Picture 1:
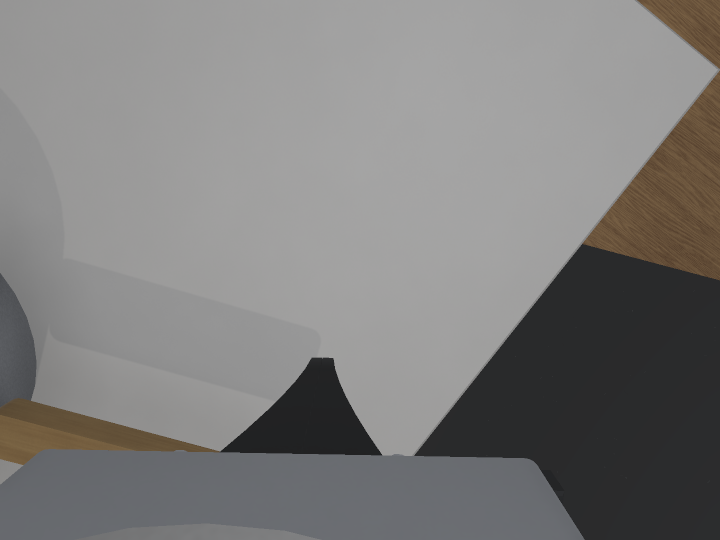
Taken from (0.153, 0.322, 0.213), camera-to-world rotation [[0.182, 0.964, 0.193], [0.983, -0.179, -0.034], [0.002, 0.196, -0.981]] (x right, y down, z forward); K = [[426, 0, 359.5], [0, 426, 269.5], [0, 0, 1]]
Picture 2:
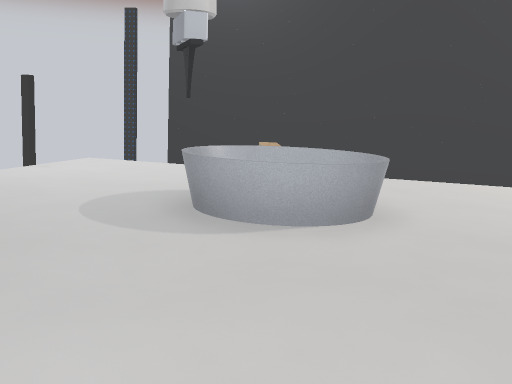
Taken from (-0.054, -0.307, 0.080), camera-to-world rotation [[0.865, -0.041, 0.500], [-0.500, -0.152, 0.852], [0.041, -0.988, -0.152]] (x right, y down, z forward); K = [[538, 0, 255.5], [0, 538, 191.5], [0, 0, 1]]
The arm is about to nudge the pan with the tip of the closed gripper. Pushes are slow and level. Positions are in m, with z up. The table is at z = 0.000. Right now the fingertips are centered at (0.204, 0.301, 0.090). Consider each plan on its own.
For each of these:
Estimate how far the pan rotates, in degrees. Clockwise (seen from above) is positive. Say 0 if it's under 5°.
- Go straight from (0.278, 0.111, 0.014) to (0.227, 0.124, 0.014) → -19
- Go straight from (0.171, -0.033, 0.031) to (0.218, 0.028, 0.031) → -21
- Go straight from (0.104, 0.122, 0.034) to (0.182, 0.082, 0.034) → 0
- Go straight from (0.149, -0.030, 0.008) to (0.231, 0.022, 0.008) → -34
